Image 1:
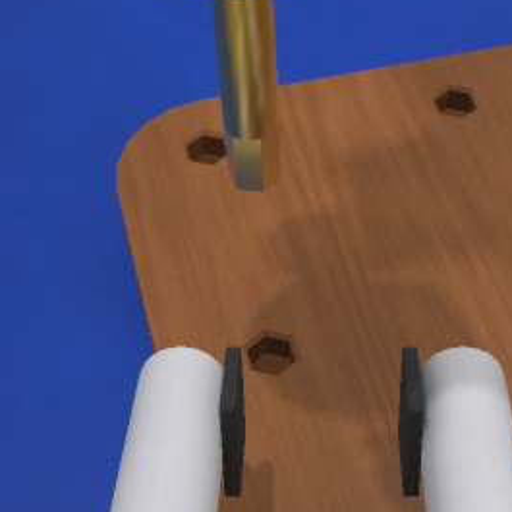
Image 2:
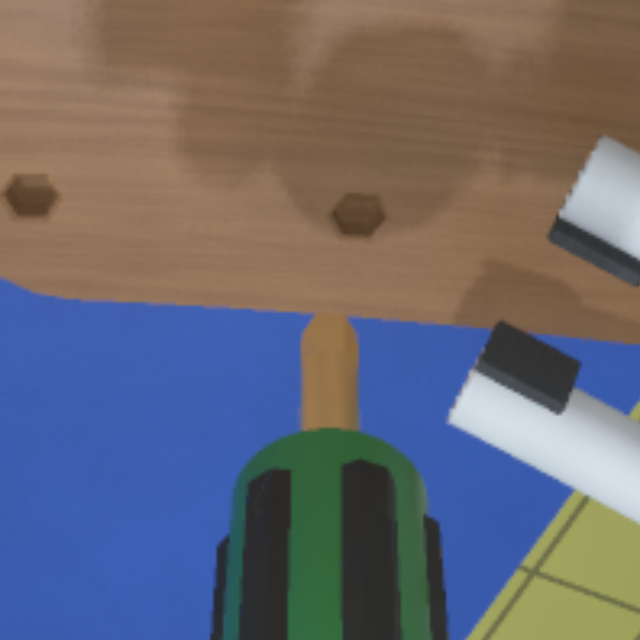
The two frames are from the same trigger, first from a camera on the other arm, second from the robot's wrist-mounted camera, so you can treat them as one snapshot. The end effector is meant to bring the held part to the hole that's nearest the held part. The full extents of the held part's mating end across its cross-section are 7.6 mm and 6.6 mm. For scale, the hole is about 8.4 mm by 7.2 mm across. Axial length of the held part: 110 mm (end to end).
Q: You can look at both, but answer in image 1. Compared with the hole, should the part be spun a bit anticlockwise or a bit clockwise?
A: clockwise
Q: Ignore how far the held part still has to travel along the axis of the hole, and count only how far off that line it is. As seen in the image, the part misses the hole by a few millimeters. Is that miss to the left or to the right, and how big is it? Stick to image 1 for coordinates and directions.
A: To the left, 0.8 mm
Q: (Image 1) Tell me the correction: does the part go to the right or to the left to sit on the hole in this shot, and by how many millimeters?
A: To the right, 0.8 millimeters
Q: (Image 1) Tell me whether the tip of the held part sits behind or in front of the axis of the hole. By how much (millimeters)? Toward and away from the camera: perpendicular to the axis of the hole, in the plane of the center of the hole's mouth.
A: behind, 5.3 mm
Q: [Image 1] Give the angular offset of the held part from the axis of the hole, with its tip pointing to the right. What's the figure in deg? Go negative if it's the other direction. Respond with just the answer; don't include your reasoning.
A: 0.6
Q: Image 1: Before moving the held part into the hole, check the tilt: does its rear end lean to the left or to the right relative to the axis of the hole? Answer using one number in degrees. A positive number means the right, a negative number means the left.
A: -0.6
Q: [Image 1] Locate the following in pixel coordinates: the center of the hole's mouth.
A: (270, 352)
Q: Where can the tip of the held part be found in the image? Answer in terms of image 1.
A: (255, 176)
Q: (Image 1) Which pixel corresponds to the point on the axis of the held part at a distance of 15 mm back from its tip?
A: (248, 91)
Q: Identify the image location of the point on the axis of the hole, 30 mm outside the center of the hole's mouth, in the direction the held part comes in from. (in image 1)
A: (263, 225)
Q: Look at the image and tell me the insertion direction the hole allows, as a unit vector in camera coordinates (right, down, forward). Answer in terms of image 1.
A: [0.00, 0.57, 0.82]
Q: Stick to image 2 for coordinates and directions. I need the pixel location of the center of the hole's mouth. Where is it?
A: (359, 218)
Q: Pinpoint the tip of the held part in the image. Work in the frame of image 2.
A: (329, 332)
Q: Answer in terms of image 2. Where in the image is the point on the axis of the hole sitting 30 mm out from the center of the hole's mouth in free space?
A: (367, 320)
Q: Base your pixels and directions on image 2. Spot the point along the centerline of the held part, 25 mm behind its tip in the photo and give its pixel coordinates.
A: (329, 440)
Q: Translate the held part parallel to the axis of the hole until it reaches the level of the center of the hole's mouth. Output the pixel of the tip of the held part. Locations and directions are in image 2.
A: (324, 214)
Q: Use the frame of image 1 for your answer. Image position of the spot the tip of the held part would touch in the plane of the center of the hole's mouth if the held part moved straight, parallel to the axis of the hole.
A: (264, 327)
